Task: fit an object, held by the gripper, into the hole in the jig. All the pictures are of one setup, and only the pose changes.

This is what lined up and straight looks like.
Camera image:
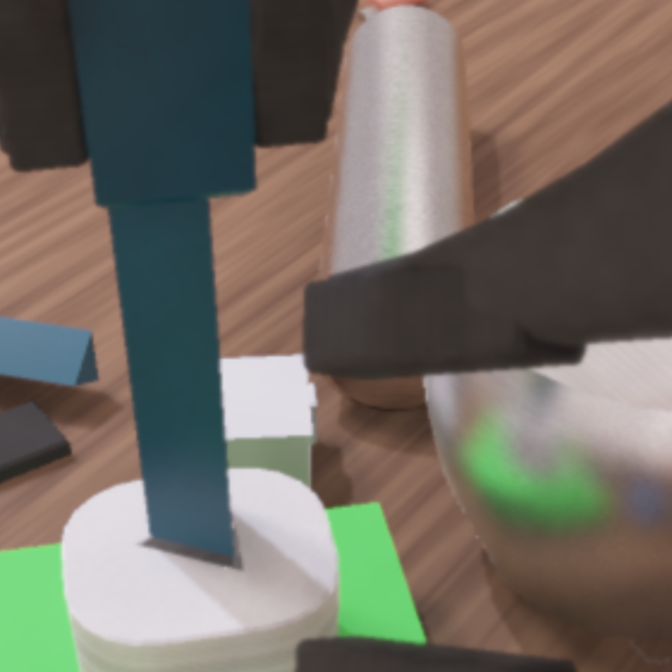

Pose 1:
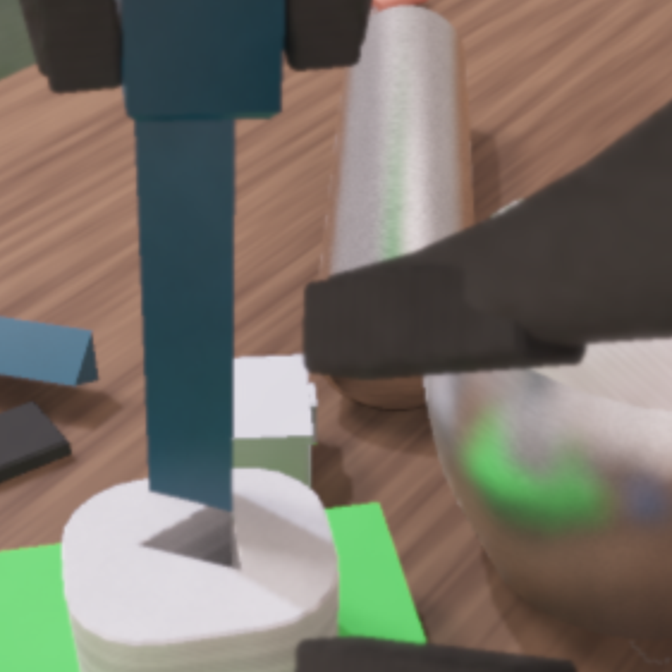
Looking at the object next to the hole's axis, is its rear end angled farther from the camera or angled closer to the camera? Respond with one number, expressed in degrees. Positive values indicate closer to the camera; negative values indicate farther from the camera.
-6.5
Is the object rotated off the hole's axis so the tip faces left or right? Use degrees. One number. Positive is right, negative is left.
-3.7
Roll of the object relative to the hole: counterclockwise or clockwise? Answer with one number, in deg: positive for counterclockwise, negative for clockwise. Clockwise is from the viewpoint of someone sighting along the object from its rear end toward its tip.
-0.6
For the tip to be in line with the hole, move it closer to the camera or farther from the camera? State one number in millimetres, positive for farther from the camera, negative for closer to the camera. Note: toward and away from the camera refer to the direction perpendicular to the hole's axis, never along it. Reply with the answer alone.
-3.9
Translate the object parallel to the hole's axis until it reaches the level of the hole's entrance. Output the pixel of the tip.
(203, 514)

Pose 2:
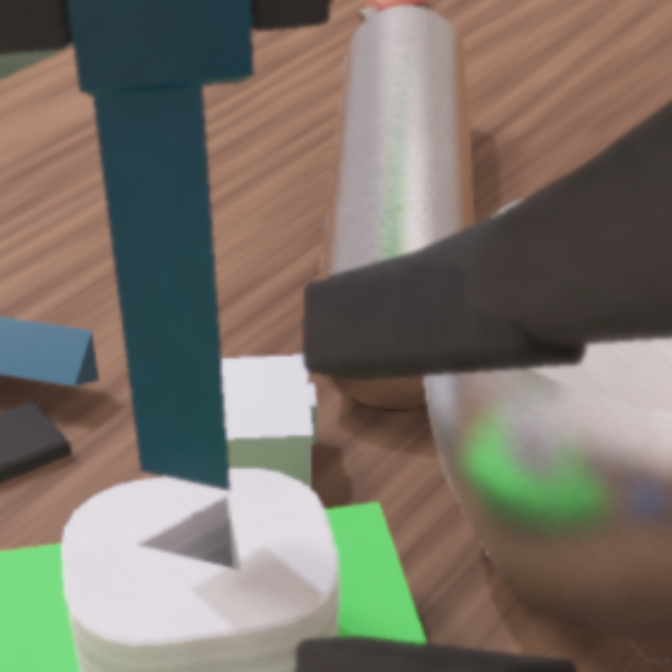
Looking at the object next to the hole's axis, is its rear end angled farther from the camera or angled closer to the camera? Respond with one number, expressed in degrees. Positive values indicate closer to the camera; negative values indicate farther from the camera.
0.0
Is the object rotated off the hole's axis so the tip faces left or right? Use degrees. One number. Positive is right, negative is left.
0.0
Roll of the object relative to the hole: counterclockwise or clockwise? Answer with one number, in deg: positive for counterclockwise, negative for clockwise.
0.0
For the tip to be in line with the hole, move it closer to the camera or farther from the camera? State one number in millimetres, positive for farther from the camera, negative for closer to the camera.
1.8
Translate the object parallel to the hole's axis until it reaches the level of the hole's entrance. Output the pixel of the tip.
(203, 545)

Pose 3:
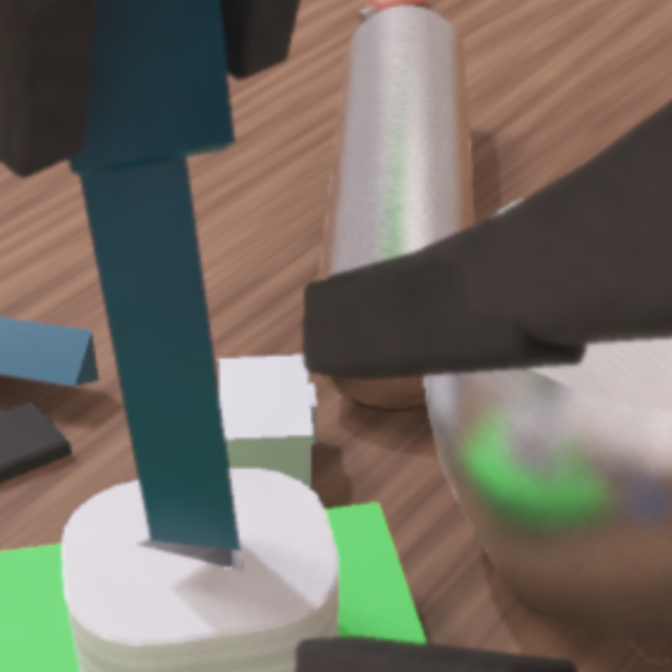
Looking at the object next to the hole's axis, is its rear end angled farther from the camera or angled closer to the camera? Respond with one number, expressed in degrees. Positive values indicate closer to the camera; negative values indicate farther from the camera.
-4.1
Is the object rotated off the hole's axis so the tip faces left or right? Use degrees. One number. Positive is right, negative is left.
3.1
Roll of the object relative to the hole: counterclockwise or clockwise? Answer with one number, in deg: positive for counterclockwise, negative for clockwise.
5.3
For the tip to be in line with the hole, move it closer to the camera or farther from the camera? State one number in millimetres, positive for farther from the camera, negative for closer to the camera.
4.8
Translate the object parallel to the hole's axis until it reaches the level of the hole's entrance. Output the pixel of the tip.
(206, 562)
